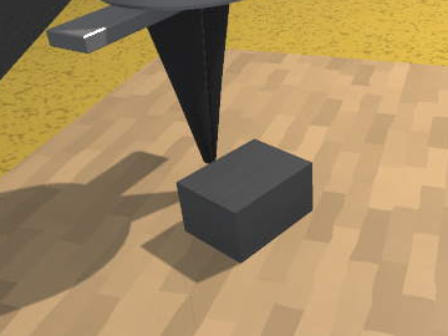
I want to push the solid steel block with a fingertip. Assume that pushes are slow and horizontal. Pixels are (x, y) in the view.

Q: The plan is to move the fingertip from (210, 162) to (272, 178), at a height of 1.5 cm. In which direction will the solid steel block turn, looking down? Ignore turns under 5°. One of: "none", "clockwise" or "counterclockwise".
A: clockwise
